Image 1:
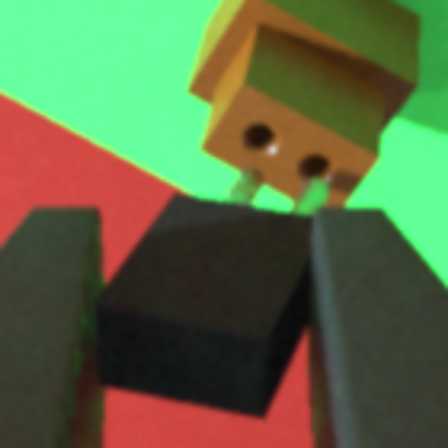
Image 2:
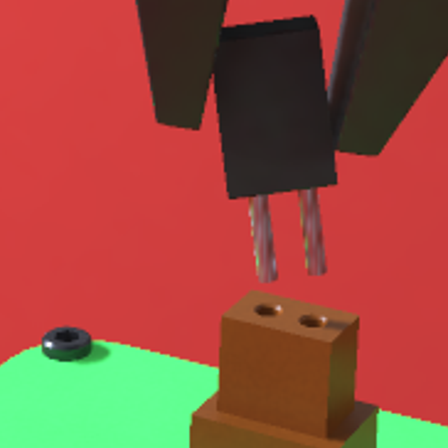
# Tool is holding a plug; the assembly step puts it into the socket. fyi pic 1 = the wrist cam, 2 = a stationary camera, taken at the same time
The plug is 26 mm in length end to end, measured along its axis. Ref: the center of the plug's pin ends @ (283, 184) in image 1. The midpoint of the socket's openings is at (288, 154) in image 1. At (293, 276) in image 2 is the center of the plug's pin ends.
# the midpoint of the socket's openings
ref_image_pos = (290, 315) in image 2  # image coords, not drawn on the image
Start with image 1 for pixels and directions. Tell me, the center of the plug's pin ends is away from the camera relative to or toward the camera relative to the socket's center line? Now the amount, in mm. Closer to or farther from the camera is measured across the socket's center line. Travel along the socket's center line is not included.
0 mm
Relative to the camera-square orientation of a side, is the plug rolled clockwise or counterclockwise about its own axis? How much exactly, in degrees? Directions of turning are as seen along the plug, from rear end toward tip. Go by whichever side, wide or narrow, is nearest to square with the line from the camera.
Counterclockwise, 25 degrees
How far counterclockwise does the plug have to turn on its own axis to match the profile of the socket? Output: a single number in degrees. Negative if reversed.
-28
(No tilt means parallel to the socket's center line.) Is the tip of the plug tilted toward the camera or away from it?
away
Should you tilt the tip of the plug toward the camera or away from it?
toward
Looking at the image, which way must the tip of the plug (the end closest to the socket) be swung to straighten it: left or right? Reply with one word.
left
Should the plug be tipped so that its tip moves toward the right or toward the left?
Its tip should move toward the left.
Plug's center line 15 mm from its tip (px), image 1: (228, 277)
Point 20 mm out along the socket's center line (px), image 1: (262, 309)
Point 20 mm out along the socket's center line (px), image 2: (300, 132)
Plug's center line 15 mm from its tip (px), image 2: (275, 134)
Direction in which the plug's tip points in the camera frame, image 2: [0.11, 0.99, 0.11]
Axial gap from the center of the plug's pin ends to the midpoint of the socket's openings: 4 mm
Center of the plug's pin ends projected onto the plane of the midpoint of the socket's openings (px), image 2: (290, 315)
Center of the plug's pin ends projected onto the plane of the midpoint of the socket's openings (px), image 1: (289, 154)
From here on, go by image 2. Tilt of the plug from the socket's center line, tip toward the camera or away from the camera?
Toward
